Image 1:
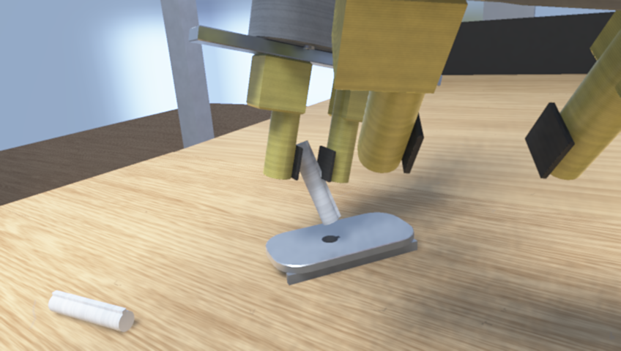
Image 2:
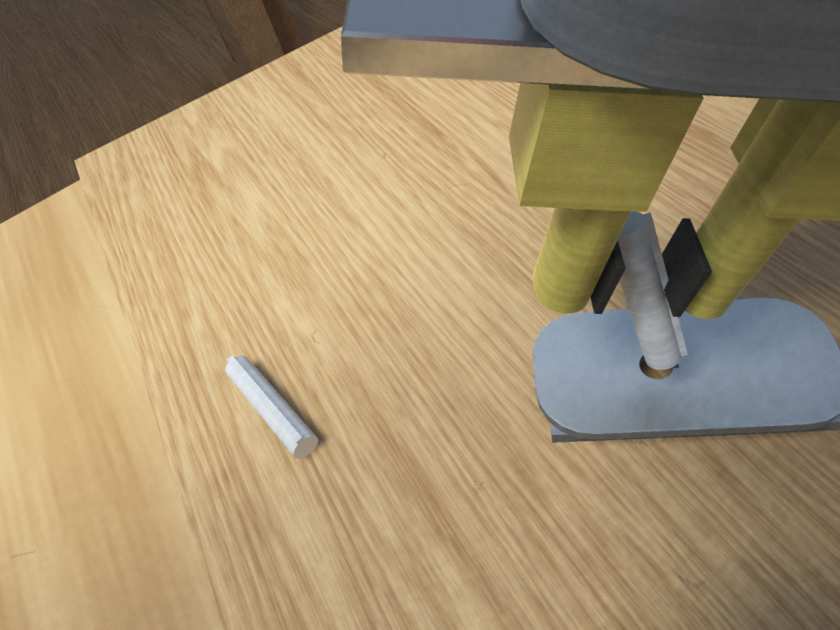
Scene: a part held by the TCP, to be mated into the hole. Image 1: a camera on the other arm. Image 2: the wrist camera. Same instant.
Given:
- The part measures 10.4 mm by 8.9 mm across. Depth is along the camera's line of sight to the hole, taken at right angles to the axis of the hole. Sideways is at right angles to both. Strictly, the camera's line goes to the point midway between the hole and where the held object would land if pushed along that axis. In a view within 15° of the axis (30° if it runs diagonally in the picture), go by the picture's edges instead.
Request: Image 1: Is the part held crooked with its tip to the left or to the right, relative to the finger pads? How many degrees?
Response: right, 29 degrees
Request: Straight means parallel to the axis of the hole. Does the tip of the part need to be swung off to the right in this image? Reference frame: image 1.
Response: No.
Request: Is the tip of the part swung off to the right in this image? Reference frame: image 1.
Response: Yes.
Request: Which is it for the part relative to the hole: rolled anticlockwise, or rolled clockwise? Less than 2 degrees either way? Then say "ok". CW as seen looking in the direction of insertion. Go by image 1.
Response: ok
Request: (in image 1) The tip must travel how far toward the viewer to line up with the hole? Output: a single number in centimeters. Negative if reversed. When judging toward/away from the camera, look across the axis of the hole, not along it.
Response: -0.5
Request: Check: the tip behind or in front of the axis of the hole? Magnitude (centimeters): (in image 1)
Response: in front, 0.5 cm
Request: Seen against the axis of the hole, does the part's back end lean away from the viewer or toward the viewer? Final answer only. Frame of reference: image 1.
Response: away
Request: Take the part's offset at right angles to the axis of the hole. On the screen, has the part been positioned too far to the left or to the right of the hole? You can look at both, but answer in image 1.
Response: It has been positioned too far to the right.
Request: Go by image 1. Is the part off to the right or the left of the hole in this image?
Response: The right
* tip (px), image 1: (330, 220)
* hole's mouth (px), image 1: (329, 239)
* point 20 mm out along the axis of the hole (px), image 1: (328, 205)
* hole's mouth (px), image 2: (656, 365)
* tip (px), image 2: (662, 357)
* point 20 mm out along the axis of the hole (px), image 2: (666, 326)
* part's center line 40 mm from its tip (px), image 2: (628, 238)
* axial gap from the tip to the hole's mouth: 1.3 cm
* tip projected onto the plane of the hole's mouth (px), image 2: (656, 380)
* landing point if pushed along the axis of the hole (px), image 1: (332, 243)
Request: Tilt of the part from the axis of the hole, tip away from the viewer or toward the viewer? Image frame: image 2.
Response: toward
